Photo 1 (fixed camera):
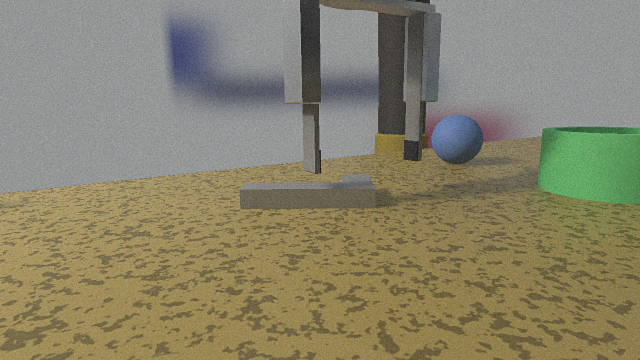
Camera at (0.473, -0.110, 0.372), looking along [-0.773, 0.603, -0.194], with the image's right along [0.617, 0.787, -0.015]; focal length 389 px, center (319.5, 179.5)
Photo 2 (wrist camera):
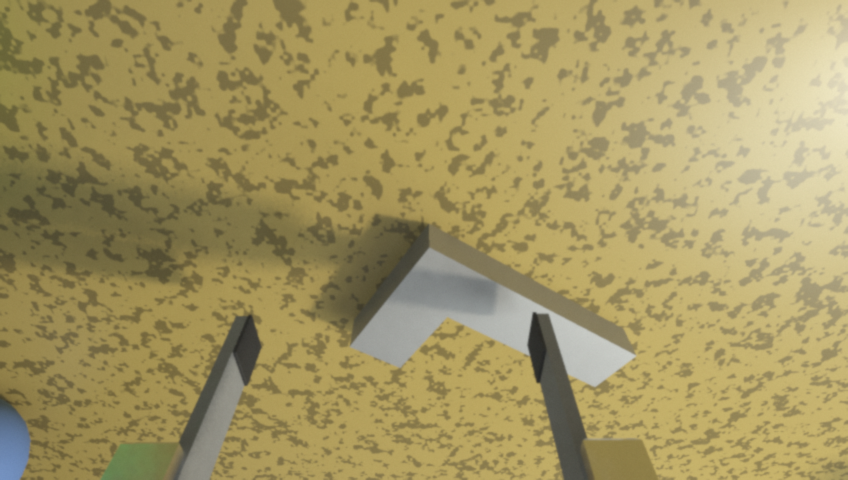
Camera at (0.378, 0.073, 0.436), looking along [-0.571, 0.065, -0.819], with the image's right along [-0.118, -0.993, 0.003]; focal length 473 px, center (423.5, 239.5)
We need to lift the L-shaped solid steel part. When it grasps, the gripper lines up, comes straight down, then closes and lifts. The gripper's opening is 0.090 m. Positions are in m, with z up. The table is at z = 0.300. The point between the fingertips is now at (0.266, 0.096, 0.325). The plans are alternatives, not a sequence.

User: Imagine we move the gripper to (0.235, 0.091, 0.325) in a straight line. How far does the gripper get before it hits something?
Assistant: All the way

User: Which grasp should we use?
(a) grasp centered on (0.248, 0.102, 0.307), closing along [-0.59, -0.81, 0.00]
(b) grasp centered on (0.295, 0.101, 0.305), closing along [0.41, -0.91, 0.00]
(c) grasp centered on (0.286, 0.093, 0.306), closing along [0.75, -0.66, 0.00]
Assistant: (a)

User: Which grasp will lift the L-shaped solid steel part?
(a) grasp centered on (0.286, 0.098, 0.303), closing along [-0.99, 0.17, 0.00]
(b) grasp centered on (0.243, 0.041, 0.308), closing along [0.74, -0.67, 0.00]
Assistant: (b)

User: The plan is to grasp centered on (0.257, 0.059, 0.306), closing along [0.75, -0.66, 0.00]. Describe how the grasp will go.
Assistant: It's held firmly, and lifts cleanly.

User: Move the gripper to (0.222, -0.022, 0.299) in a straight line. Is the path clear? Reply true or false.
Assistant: false

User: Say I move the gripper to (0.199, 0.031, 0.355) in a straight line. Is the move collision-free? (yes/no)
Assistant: yes

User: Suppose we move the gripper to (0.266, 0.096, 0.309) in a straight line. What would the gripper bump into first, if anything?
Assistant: The L-shaped solid steel part

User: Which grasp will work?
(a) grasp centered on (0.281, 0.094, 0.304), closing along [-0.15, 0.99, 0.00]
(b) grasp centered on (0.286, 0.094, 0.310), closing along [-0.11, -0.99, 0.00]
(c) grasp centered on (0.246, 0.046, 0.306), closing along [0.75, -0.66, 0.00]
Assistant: (c)

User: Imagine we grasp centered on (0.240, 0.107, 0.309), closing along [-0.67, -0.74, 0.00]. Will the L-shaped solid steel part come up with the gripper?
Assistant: Yes

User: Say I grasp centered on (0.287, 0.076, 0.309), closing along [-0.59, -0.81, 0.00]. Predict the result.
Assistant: A finger hits the L-shaped solid steel part on the way in.

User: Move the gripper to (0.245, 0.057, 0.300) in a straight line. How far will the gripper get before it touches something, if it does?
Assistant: About 0.023 m

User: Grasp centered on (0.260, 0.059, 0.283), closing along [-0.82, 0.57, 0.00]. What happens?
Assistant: A finger hits the table on the way in.
